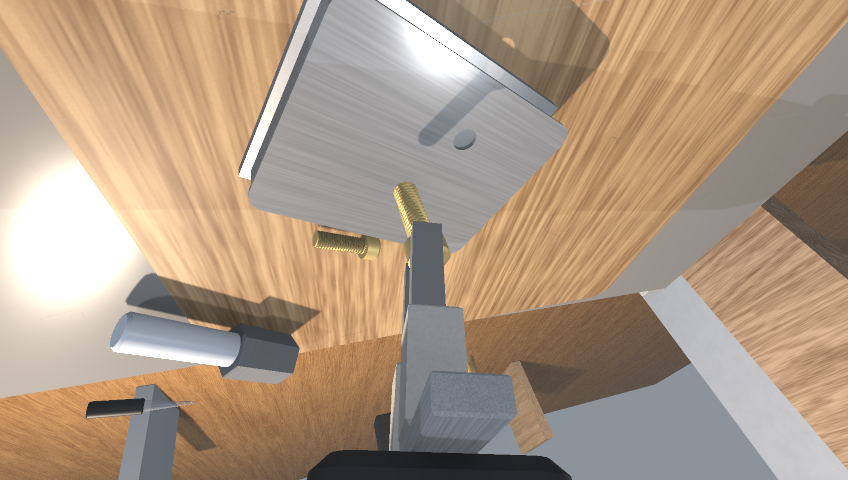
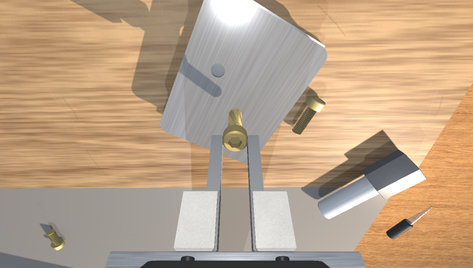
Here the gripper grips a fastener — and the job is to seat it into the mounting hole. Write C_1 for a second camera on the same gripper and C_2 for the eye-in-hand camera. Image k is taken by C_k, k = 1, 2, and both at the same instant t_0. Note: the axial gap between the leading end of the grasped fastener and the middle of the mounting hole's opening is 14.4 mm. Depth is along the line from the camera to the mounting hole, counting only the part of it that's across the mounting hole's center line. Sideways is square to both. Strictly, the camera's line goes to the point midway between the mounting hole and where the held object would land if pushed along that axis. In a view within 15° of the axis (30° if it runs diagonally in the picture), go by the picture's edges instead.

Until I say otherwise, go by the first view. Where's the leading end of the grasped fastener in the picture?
[404, 190]
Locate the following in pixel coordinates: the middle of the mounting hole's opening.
[464, 139]
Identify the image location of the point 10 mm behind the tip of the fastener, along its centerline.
[410, 206]
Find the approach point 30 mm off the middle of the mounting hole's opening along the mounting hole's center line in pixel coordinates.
[491, 185]
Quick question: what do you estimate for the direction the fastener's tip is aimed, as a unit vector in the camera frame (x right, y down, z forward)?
[-0.27, -0.75, 0.60]
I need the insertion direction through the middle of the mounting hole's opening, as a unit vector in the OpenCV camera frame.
[-0.27, -0.75, 0.60]
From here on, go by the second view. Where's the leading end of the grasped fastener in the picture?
[235, 114]
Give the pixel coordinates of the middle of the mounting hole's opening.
[217, 70]
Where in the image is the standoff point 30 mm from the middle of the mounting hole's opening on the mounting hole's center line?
[214, 84]
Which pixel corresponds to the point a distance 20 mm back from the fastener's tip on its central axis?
[235, 127]
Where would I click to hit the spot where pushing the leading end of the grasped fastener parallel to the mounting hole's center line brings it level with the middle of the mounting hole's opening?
[235, 106]
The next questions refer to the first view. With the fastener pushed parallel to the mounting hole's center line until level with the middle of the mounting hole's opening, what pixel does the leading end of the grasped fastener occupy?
[396, 168]
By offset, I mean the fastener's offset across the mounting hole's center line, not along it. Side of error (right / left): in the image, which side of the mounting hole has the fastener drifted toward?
Left
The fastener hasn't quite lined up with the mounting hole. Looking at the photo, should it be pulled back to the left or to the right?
It should be pulled back to the right.
